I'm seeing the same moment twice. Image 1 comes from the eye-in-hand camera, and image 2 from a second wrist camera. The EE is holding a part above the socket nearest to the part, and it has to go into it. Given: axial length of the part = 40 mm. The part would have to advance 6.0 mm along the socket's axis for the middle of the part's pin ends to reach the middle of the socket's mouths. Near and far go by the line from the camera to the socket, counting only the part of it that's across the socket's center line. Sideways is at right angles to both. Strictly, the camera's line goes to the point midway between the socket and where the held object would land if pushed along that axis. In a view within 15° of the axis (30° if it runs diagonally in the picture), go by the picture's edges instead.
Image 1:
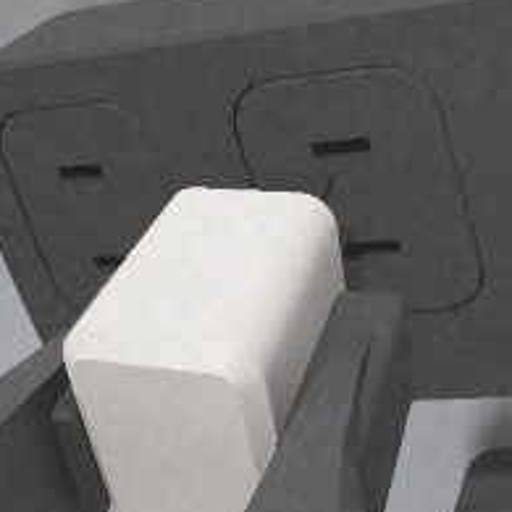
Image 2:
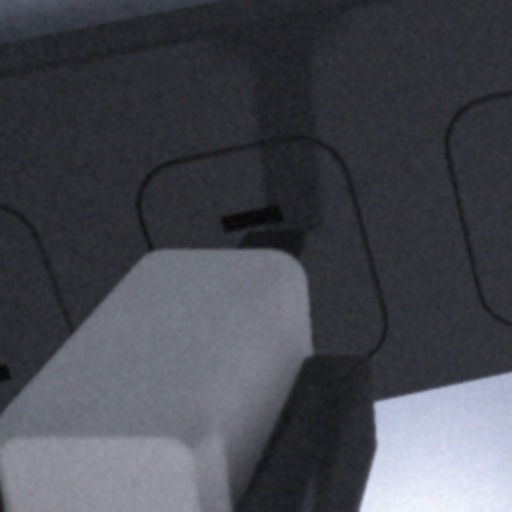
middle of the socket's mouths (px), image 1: (356, 201)
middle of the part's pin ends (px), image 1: (312, 229)
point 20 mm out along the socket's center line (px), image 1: (293, 302)
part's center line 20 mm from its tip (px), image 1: (258, 338)
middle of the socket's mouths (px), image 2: (266, 267)
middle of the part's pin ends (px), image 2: (282, 287)
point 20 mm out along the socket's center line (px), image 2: (223, 364)
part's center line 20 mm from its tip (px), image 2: (220, 398)
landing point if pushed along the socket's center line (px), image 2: (292, 262)
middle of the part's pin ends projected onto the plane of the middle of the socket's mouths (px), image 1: (331, 202)
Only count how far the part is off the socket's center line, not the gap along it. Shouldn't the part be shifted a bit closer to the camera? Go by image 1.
Yes
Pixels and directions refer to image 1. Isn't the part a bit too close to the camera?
No
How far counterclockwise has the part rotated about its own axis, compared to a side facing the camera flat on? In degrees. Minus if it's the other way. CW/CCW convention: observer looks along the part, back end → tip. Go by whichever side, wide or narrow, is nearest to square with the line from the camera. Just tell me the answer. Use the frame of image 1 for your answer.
30
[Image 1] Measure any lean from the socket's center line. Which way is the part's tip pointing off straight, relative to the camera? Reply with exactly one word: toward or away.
away
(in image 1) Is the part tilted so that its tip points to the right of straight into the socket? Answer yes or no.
no
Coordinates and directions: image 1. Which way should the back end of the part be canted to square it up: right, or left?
It should be canted left.
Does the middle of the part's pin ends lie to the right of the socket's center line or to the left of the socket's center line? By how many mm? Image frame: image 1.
2 mm left
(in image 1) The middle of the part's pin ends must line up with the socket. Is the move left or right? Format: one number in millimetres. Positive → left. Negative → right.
-2
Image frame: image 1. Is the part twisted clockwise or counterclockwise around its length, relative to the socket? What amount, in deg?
10° clockwise
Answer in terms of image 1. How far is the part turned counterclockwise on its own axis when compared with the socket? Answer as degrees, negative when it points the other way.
-10
